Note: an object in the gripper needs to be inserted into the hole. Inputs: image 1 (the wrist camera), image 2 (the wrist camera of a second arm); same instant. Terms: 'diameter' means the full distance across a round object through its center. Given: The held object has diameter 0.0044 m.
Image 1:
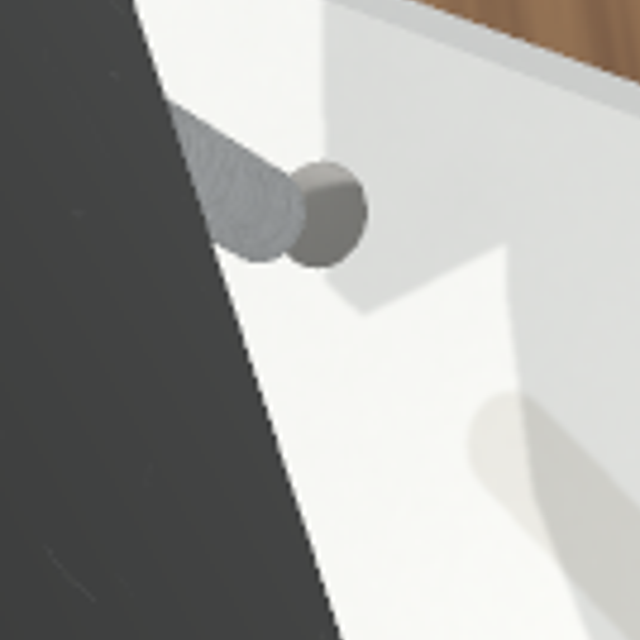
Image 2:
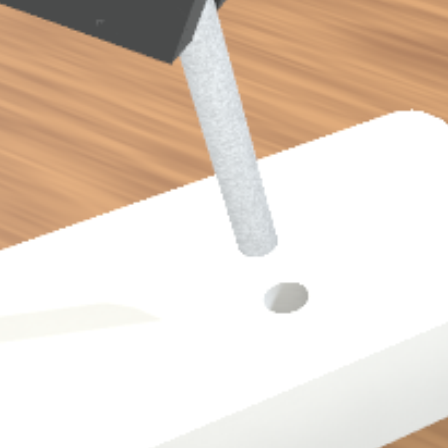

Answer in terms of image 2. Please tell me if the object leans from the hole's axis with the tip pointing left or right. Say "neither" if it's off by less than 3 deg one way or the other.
neither

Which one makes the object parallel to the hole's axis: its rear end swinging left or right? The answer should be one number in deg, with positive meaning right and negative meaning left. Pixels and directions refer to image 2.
1.5

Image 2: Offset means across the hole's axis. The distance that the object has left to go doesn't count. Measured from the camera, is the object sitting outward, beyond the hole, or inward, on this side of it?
Outward

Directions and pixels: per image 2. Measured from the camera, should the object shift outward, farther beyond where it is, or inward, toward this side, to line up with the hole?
Inward

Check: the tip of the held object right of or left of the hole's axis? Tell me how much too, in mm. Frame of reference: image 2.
left, 1.6 mm

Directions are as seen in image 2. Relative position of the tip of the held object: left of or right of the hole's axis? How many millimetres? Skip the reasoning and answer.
left, 1.6 mm

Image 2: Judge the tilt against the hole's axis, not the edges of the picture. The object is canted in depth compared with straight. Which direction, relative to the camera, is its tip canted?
Away from the camera

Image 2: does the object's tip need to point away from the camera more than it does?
no

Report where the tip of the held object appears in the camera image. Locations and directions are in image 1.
(261, 214)

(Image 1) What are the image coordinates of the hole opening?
(319, 214)

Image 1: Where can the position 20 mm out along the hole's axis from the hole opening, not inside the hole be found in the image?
(135, 118)

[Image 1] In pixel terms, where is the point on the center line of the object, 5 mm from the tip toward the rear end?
(219, 189)

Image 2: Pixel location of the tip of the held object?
(257, 243)

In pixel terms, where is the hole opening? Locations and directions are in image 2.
(286, 297)

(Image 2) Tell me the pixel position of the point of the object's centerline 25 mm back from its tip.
(206, 62)

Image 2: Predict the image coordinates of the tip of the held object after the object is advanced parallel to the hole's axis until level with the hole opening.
(270, 294)

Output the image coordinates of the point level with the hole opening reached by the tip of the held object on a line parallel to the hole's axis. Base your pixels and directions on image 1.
(332, 250)
